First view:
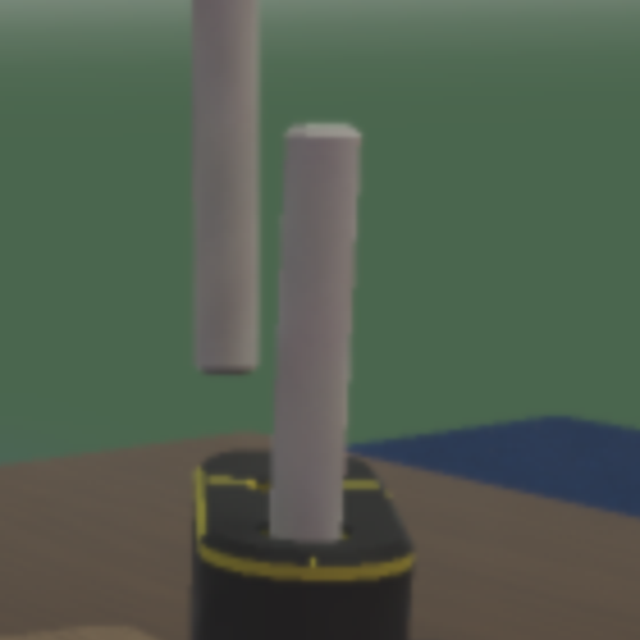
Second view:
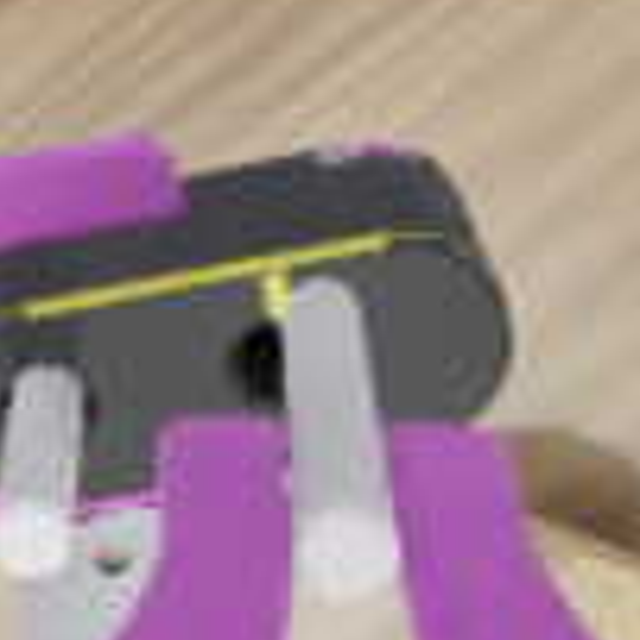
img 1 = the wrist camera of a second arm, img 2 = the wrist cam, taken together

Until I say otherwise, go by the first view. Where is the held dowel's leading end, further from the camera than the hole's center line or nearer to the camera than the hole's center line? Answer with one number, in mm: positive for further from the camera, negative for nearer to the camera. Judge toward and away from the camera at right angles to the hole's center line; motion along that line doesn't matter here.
+3.7
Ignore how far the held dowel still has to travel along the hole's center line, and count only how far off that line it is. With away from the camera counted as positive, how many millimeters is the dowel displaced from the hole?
3.7 mm
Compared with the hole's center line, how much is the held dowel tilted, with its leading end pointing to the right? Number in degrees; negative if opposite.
+2
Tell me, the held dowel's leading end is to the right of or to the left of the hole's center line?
left
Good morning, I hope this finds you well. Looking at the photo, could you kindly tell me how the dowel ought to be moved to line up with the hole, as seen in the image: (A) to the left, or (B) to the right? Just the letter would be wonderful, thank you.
B
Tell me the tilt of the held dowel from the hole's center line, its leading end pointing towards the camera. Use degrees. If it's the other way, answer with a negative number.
-1
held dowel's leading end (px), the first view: [226, 371]
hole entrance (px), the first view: [292, 485]
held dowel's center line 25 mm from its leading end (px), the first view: [225, 66]
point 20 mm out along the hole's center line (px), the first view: [303, 242]
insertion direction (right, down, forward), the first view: [-0.02, 0.98, 0.20]
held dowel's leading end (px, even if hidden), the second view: [320, 313]
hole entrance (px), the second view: [276, 365]
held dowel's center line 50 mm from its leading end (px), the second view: [342, 515]
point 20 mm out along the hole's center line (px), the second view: [287, 446]
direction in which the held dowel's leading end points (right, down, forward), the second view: [0.10, -0.14, 0.99]
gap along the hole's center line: 8.8 mm
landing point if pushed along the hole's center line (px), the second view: [314, 283]
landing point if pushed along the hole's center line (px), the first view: [222, 474]
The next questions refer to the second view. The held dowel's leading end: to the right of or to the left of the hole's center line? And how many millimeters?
right, 3.7 mm
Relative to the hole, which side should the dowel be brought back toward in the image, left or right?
Left
